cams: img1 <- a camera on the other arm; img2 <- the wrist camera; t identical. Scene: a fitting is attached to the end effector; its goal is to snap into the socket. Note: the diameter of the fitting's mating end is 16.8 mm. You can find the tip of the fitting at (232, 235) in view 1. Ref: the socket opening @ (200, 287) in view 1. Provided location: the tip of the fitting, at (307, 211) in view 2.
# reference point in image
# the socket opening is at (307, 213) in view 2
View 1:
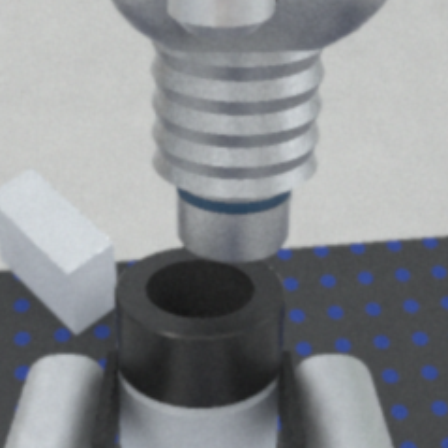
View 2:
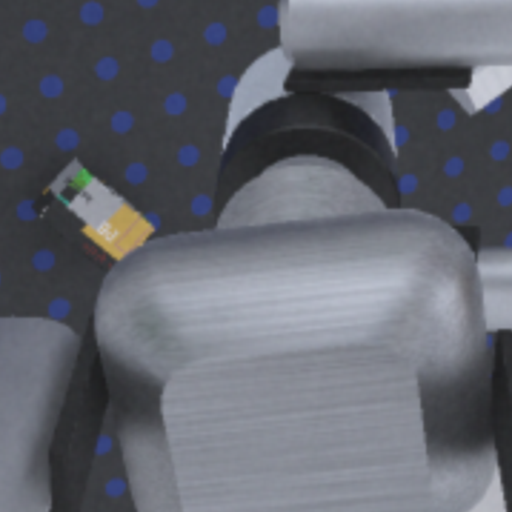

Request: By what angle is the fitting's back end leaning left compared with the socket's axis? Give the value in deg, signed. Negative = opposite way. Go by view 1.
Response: 0.0
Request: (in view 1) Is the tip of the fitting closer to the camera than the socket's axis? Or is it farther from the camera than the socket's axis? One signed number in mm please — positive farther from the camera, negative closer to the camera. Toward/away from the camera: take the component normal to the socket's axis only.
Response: -0.5
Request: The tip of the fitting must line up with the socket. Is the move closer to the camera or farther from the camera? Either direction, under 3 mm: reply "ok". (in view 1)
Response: ok
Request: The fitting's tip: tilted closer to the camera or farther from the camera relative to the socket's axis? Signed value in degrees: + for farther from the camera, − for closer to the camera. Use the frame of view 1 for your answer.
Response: 0.0
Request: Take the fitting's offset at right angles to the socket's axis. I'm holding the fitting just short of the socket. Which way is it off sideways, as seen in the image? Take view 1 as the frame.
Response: Right.
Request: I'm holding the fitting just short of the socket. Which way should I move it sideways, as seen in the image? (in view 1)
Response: Left.
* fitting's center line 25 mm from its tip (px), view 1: (237, 75)
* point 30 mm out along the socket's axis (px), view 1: (201, 107)
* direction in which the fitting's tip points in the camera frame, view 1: [-0.01, 0.83, 0.56]
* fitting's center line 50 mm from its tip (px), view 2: (299, 404)
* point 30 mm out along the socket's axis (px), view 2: (303, 312)
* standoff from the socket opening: 9.9 mm
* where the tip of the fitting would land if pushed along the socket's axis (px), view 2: (308, 182)
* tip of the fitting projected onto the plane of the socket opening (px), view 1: (230, 290)
